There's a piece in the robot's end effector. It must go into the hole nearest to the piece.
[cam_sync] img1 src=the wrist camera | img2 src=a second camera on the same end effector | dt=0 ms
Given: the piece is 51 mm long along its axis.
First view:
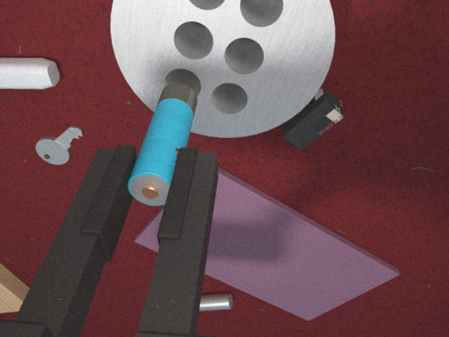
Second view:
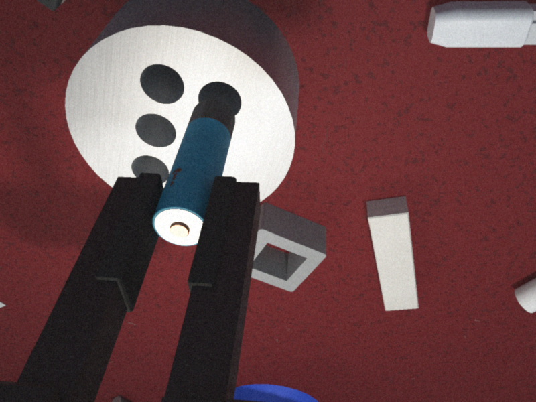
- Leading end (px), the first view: (179, 98)
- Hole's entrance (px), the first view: (182, 85)
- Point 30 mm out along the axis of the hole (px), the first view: (168, 129)
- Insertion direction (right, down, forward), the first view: [0.09, -0.68, 0.73]
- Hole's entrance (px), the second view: (219, 101)
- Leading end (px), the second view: (214, 117)
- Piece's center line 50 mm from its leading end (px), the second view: (180, 227)
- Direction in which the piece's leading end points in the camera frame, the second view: [0.09, -0.68, 0.72]
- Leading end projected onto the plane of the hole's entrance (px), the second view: (218, 101)
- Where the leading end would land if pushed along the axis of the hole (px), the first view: (183, 85)
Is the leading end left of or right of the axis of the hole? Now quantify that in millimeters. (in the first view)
Right, 0.2 mm
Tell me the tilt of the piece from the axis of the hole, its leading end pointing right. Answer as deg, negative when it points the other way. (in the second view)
0
